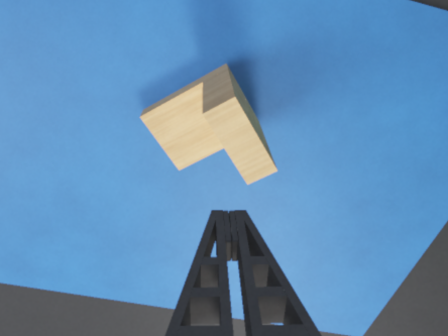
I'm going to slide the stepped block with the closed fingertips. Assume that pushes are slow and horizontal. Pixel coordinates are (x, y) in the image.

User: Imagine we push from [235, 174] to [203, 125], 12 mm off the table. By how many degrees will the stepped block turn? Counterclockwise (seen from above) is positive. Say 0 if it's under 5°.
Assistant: -28
